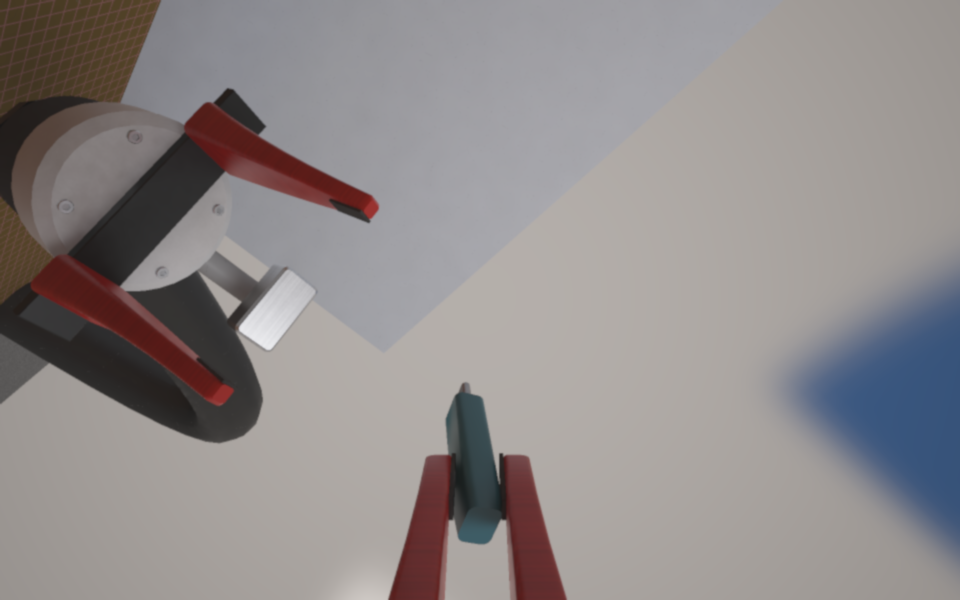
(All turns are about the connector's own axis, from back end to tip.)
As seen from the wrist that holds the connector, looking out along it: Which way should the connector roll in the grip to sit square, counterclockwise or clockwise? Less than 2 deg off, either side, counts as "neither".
counterclockwise
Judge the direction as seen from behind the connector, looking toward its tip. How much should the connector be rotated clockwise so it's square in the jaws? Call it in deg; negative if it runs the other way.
-19
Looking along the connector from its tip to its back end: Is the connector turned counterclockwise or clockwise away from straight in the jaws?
counterclockwise
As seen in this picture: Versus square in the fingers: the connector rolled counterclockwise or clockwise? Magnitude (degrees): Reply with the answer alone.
19 deg clockwise
